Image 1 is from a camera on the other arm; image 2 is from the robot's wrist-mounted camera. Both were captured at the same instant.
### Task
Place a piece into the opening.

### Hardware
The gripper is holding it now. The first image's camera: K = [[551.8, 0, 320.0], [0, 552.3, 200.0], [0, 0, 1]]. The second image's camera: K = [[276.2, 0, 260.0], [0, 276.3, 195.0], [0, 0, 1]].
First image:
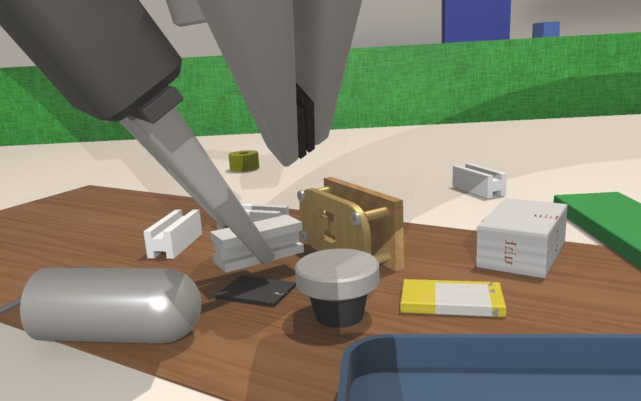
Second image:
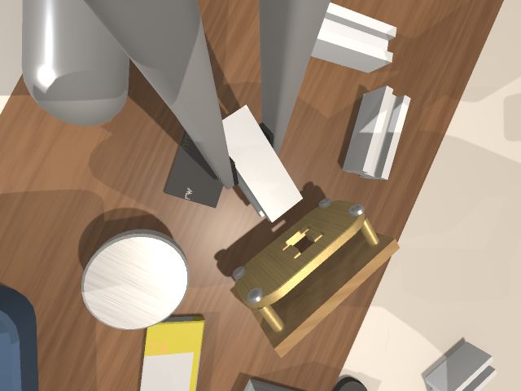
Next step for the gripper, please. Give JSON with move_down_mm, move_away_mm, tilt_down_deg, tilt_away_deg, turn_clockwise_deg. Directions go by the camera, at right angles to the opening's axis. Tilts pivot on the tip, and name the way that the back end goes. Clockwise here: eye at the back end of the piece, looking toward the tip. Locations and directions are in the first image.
{"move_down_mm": 0.1, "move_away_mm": 0.1, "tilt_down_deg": 0, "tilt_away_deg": 0, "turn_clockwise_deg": 0}
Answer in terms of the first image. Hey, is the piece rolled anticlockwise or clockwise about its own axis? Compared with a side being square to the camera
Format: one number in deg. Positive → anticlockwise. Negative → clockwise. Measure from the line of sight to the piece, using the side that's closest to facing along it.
-21
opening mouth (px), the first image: [326, 225]
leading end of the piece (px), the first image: [295, 233]
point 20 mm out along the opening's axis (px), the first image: [294, 233]
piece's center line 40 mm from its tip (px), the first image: [225, 250]
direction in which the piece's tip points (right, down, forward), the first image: [0.86, -0.18, 0.48]
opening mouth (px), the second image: [301, 240]
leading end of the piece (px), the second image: [279, 207]
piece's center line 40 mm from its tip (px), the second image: [228, 128]
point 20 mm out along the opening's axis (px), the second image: [278, 206]
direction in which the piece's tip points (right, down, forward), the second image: [0.53, 0.80, 0.27]
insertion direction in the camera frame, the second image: [0.53, 0.80, 0.27]
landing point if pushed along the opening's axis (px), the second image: [301, 240]
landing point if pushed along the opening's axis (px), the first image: [326, 225]
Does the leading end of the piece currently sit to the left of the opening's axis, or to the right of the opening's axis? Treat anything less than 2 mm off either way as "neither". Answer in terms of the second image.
neither
